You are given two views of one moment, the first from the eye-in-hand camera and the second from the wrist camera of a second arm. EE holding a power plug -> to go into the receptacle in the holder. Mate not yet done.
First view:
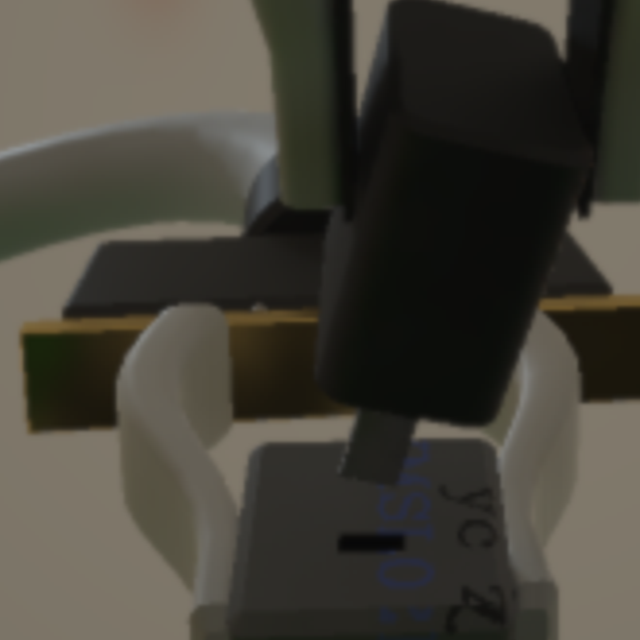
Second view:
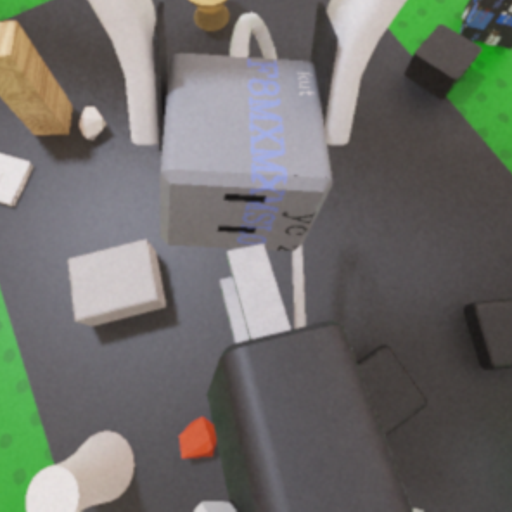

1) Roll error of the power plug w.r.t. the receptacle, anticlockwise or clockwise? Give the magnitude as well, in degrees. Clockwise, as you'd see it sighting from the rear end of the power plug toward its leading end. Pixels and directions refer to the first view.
0 deg
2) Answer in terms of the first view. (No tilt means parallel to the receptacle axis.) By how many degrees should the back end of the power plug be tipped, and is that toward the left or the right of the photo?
15°, toward the left.
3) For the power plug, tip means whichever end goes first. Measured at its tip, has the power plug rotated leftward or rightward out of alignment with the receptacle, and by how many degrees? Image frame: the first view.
Leftward, 15°
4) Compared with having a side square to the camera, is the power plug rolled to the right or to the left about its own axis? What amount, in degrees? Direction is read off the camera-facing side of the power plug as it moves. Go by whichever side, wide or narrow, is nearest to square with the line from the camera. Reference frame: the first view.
Right, 11 deg
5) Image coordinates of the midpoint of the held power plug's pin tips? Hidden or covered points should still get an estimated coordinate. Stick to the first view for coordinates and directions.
x=367, y=438
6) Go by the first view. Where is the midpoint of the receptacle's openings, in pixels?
x=372, y=500
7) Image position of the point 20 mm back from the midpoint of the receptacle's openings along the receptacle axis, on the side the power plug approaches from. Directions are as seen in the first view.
x=369, y=363
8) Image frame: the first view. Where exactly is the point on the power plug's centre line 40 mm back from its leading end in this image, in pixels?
x=463, y=132
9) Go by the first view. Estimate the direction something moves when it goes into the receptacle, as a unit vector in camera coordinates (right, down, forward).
[-0.01, 0.89, 0.46]
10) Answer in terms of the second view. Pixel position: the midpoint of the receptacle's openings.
x=240, y=214
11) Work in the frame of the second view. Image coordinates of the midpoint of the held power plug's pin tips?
x=239, y=262
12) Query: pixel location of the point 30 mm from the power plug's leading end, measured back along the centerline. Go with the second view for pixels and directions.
x=296, y=459
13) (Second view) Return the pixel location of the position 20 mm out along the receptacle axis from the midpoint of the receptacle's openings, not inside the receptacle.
x=243, y=324
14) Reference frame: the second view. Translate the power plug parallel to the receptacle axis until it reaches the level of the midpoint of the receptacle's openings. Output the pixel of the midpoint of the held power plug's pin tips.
x=238, y=214
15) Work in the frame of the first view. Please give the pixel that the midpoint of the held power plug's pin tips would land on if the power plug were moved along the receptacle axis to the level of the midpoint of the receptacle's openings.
x=369, y=500
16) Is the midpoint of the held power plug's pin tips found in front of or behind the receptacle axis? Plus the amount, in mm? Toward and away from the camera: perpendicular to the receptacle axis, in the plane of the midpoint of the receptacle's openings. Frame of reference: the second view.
0.0 mm
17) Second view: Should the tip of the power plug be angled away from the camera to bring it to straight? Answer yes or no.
yes
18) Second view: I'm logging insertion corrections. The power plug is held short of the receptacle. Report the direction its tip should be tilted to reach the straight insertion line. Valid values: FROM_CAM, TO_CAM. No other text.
FROM_CAM
